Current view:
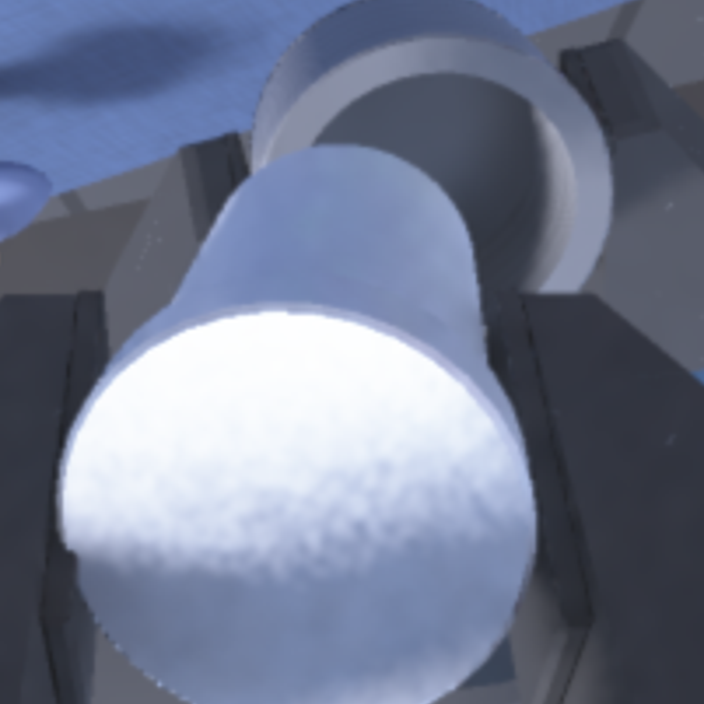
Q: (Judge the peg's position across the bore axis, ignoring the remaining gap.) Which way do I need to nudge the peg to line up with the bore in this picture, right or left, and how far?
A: Right, 10.5 mm

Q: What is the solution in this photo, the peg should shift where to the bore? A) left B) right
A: B

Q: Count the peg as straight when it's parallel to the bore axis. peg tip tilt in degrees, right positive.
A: 5.9

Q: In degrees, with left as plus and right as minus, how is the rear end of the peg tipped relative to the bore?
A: +5.9°

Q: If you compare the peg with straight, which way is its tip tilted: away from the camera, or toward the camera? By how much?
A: Away from the camera, 7.6 degrees

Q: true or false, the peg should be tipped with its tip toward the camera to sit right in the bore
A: true

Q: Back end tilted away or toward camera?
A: toward
